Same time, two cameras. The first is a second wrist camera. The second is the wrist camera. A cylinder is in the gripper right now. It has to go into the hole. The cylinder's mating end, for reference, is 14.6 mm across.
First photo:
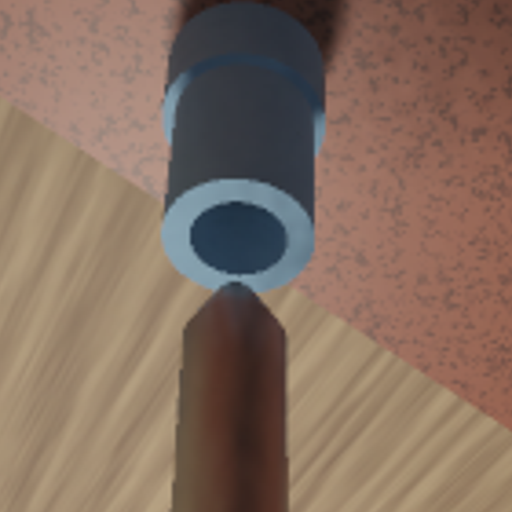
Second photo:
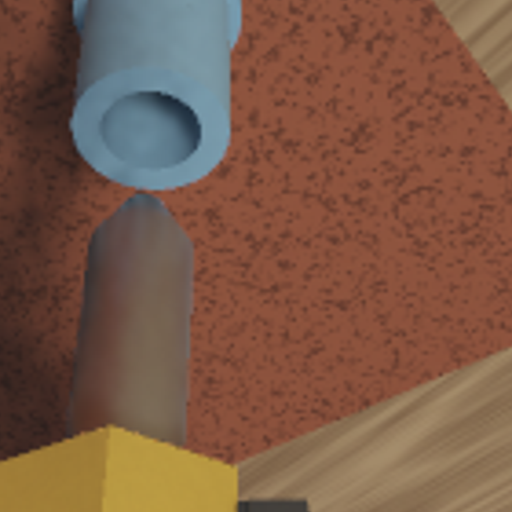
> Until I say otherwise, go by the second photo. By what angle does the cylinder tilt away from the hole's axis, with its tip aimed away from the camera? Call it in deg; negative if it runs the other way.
0

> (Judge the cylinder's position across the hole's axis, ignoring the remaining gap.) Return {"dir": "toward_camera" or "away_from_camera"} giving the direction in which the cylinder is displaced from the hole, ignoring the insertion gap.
{"dir": "away_from_camera"}

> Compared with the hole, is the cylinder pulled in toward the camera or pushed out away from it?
Pushed out

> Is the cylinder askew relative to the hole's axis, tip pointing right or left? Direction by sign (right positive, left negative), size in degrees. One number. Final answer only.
1
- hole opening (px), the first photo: [238, 239]
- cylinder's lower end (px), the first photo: [235, 295]
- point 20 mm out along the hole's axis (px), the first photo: [234, 334]
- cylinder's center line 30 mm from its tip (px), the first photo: [231, 460]
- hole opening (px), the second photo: [151, 131]
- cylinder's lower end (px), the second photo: [144, 207]
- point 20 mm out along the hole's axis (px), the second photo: [145, 227]
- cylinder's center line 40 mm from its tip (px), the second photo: [125, 438]
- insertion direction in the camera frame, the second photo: [-0.02, -0.79, 0.62]
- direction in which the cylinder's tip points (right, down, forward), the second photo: [0.00, -0.79, 0.62]
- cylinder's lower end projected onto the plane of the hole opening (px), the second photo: [148, 141]
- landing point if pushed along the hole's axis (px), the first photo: [239, 229]
